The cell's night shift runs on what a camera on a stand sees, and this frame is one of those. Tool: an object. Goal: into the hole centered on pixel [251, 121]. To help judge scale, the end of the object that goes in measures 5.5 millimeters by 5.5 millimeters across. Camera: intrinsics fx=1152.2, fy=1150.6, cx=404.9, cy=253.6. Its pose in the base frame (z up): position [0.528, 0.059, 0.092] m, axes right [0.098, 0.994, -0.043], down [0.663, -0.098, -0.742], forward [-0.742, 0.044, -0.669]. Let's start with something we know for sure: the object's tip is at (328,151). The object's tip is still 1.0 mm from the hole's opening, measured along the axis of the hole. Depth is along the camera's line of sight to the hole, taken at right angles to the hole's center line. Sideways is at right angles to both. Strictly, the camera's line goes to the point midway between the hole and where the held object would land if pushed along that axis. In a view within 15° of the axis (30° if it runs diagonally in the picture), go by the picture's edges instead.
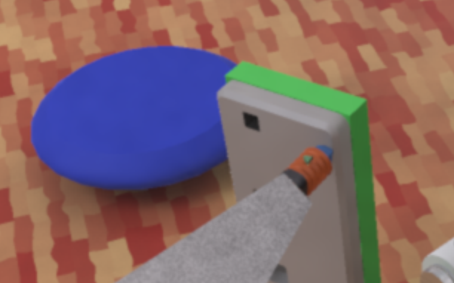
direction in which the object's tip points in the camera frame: [0.51, -0.62, 0.60]
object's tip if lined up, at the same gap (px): (249,123)
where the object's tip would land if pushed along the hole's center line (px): (330,149)
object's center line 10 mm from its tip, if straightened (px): (310,168)
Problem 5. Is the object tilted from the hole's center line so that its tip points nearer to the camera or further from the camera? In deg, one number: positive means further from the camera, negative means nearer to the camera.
-1
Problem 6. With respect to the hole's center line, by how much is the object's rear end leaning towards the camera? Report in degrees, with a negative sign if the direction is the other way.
-1
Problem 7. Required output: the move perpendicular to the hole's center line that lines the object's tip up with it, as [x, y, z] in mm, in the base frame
[-18.2, -24.5, 0.5]
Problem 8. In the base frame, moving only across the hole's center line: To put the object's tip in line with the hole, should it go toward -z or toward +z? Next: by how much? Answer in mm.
+z, 0.5 mm
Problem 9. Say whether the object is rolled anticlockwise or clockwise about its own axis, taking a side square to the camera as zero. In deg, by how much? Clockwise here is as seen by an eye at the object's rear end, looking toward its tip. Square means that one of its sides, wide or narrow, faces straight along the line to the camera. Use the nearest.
Unclear from this view: somewhere between 15° anticlockwise and 49° anticlockwise. I'd look again from closer, or from another side.
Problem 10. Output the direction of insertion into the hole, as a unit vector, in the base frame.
[-0.80, 0.60, 0.00]
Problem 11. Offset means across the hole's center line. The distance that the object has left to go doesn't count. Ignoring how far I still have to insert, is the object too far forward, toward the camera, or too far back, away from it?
It's too far forward.
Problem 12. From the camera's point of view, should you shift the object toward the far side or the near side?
The far side
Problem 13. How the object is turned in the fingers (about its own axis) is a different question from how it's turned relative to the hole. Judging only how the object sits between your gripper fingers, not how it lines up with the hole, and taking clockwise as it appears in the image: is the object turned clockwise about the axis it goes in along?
No
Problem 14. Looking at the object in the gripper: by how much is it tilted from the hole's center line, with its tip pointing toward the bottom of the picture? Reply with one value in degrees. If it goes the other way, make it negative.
-1
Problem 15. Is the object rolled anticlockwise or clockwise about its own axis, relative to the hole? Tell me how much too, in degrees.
Unclear from this view: probably between 32° clockwise and 2° anticlockwise. I'd look again from closer, or from another side.
